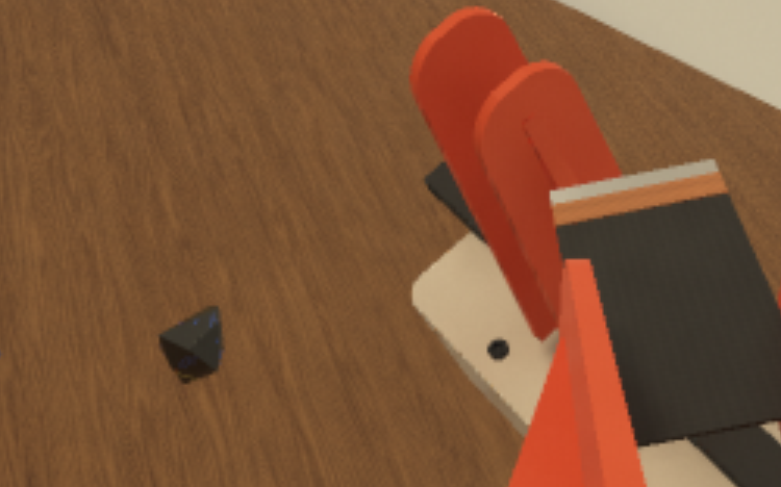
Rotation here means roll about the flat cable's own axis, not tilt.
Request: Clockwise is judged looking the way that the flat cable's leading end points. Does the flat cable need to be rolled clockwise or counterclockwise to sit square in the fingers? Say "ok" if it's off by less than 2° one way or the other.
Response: Clockwise

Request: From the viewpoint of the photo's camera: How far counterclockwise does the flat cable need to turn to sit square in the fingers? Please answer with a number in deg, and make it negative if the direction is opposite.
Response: -12

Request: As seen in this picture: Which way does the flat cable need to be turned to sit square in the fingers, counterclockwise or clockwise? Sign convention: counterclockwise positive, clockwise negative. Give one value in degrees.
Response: -12

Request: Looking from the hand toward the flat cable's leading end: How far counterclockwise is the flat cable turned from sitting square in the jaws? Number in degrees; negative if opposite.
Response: 12
